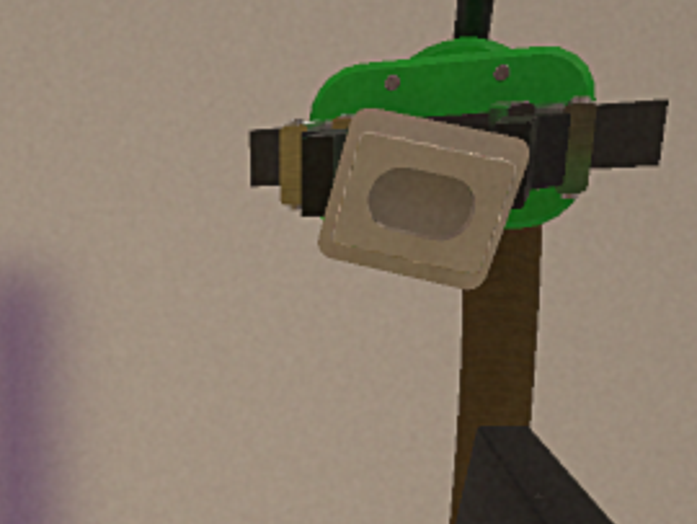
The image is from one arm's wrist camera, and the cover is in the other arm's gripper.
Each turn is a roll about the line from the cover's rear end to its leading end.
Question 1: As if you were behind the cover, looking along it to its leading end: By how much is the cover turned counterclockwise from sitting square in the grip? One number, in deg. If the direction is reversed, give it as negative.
+15
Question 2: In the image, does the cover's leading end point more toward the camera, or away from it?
Toward
